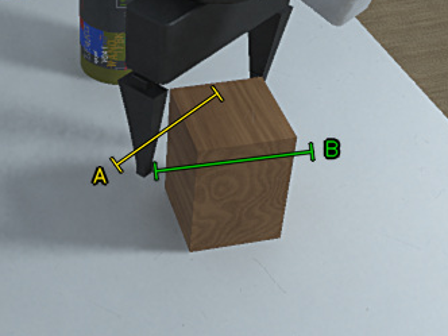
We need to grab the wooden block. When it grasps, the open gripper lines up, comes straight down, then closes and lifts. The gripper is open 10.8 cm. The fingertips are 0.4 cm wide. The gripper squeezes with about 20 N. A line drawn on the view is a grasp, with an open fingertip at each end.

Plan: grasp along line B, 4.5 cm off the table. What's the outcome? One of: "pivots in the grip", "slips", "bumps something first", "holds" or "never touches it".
holds
